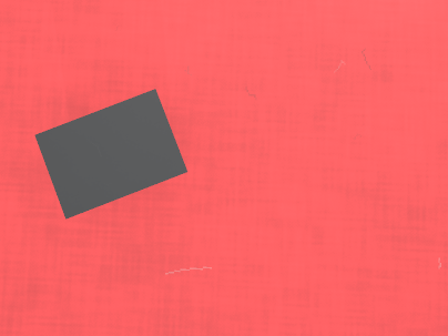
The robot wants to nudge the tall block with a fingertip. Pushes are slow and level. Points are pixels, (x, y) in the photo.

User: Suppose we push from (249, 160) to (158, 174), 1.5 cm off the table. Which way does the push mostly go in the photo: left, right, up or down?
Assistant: left

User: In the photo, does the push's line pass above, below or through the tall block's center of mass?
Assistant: Below it

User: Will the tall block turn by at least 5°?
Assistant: Yes.
